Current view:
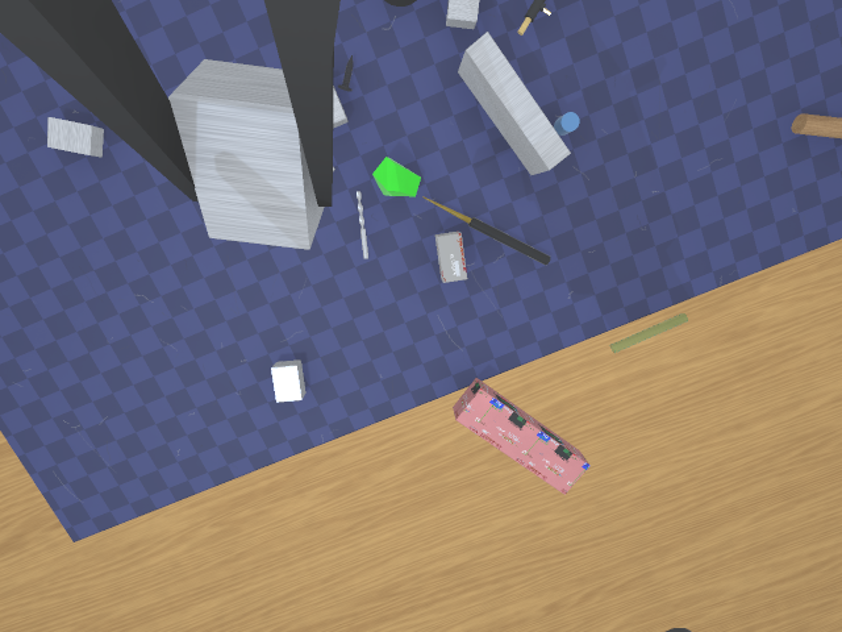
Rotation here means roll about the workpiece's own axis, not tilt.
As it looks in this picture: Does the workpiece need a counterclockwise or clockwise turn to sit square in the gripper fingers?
counterclockwise
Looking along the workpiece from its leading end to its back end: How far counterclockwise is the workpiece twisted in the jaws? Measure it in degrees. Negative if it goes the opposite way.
8
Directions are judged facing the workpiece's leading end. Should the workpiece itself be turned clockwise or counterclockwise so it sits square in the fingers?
clockwise
